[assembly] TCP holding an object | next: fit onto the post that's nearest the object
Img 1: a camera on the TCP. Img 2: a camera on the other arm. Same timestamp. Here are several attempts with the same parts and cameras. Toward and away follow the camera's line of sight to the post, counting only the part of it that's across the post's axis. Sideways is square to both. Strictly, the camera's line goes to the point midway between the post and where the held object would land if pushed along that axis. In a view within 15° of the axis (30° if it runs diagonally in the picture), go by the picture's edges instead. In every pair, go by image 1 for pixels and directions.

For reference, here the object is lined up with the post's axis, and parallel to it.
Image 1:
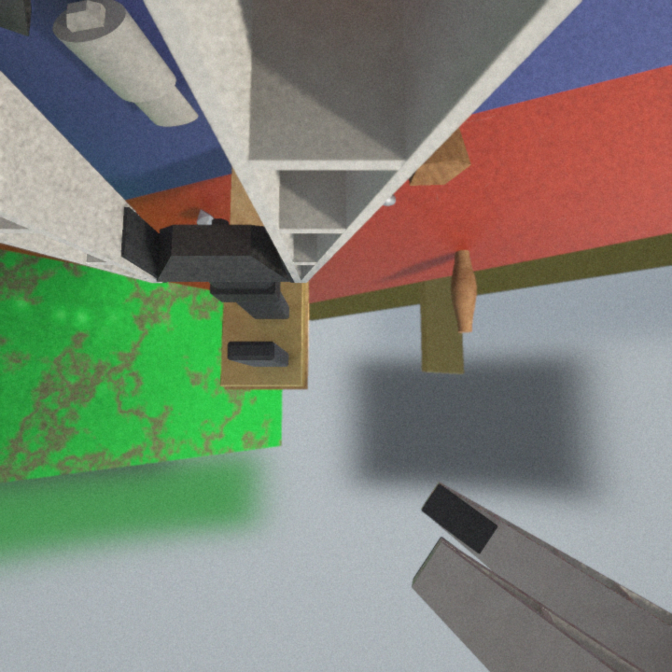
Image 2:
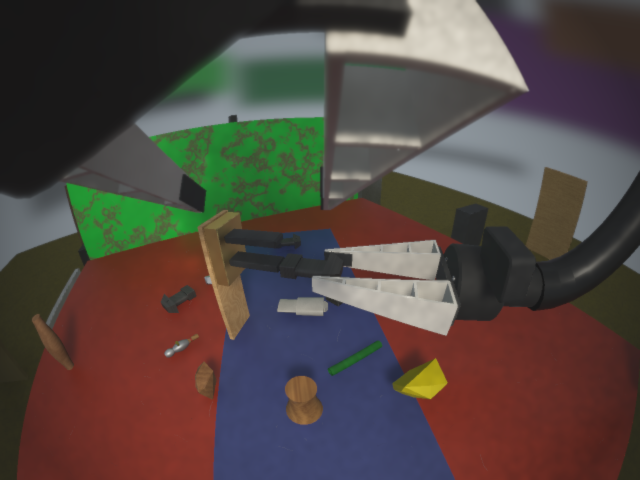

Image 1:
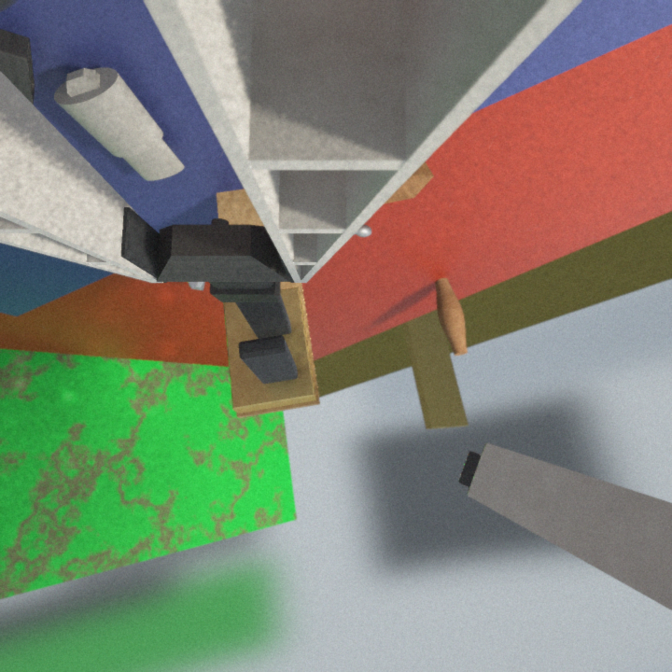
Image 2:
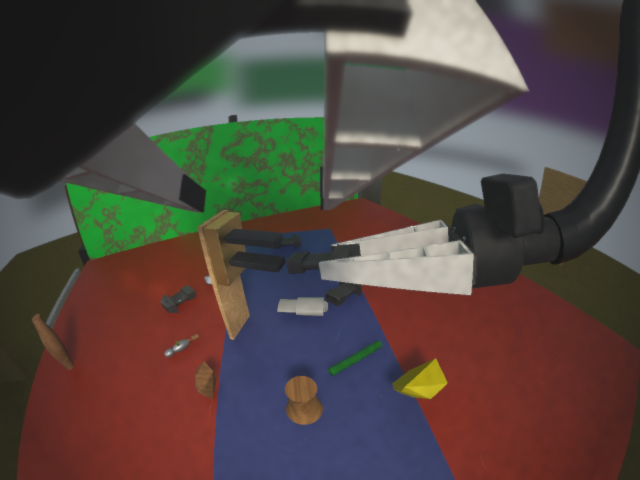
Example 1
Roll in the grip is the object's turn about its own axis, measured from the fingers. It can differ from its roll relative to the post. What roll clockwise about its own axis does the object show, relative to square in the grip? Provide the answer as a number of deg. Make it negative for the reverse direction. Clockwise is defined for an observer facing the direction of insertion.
0
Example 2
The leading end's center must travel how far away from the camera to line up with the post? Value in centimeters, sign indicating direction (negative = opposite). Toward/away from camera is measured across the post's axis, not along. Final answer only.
0.35
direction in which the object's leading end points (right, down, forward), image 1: [0.00, 0.13, 0.99]
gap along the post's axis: 1.09 cm
